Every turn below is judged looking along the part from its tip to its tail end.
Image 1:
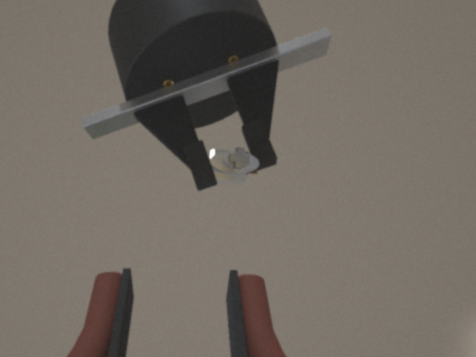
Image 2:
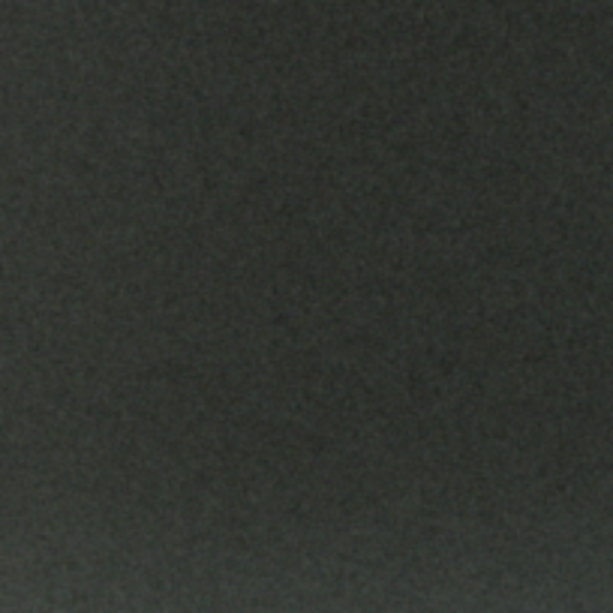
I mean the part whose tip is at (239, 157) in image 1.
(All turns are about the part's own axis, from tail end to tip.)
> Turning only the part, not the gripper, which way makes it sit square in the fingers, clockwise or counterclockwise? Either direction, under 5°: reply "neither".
Counterclockwise
